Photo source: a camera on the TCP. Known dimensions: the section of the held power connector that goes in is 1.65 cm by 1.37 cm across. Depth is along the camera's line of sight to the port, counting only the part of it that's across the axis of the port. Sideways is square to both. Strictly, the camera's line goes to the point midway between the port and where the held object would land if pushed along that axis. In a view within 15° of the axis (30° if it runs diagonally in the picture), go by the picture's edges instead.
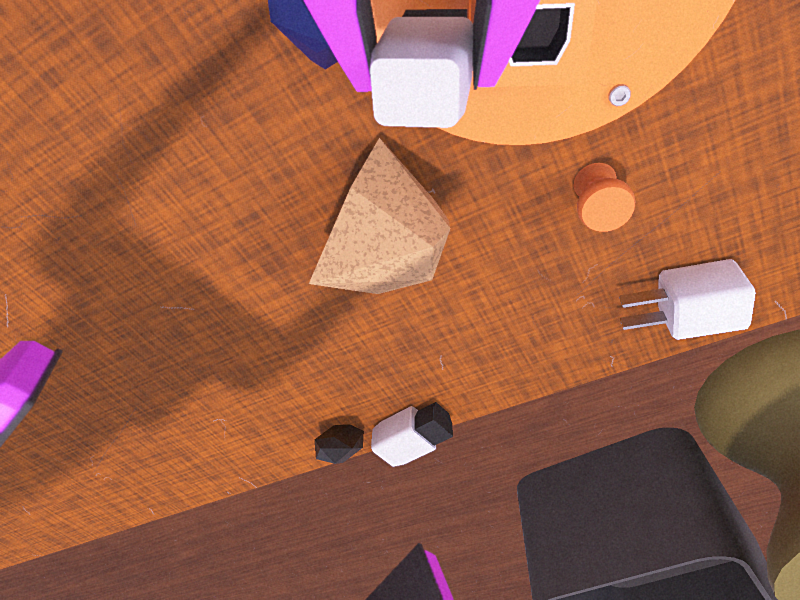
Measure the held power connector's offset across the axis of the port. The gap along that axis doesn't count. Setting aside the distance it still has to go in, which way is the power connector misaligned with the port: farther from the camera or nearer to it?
Nearer

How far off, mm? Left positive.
25.4 mm

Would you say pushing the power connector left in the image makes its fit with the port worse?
Yes

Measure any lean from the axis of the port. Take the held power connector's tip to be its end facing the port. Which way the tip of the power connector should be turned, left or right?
It should be turned to the left.
